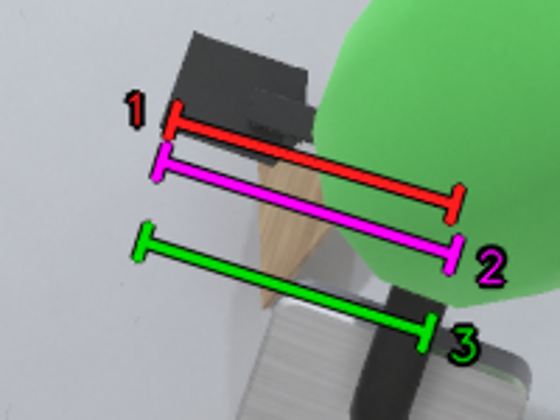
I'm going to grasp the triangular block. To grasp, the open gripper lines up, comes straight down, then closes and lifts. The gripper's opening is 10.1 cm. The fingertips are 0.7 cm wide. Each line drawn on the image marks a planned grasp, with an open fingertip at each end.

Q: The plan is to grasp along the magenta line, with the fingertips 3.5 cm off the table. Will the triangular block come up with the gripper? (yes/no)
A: no
